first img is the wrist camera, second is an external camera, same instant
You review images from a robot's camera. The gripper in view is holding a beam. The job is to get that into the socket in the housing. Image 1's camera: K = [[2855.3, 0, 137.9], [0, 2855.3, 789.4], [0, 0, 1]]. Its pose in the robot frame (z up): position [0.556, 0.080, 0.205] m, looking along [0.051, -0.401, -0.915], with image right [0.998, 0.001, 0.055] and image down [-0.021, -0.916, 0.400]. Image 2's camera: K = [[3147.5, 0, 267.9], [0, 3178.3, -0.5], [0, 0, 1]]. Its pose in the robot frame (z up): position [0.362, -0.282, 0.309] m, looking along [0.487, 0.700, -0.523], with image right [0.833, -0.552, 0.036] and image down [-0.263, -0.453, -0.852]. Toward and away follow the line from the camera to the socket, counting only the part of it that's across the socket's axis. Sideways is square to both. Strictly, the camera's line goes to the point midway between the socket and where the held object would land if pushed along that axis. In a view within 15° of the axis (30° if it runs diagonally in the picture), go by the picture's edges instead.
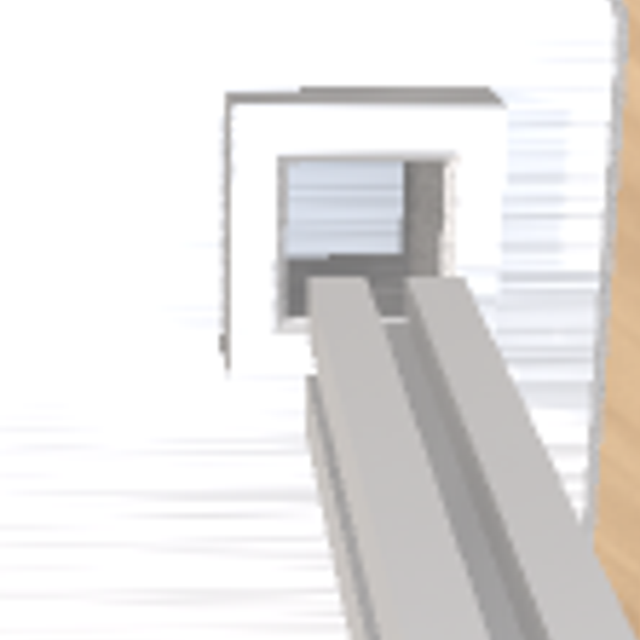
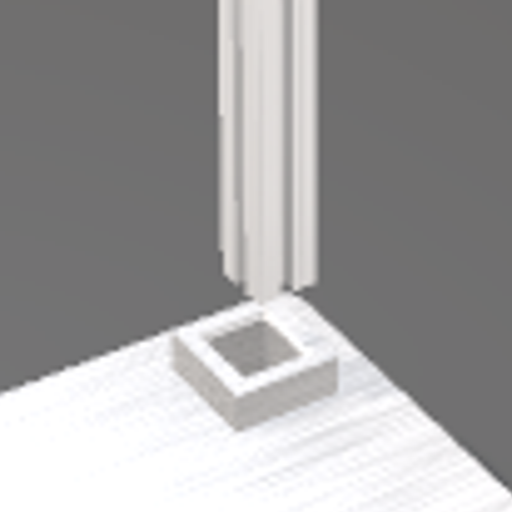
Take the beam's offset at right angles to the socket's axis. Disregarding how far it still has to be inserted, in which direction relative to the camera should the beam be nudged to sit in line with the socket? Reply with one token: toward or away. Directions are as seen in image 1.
toward

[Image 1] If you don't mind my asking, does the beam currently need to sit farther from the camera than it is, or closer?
closer

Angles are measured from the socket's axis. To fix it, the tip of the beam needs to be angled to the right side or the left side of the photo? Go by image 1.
It needs to be angled to the left side.

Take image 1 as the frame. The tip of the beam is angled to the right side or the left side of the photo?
It is angled to the right side.

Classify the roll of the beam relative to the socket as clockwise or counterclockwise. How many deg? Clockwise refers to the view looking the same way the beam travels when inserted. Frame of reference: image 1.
0°

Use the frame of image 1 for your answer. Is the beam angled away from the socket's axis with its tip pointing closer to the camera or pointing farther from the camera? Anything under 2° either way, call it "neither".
neither

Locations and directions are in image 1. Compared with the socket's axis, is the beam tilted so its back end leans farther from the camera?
No

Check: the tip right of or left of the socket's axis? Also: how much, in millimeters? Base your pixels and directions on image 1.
2 mm left

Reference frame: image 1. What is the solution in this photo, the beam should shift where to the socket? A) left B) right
B
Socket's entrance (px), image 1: (366, 243)
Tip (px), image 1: (383, 354)
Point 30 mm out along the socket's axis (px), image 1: (430, 357)
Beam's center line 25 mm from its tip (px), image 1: (421, 467)
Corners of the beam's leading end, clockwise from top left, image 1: (308, 278), (464, 277), (457, 428), (304, 429)
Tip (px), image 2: (268, 277)
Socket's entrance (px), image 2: (255, 343)
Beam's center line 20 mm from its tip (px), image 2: (267, 168)
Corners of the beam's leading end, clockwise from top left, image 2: (222, 271), (277, 248), (314, 282), (259, 306)
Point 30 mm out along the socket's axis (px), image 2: (262, 182)
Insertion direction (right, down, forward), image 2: [-0.04, 0.85, 0.52]
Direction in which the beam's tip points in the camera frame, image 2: [0.01, 0.84, 0.54]
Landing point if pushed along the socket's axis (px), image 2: (265, 357)
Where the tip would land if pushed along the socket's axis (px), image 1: (354, 297)
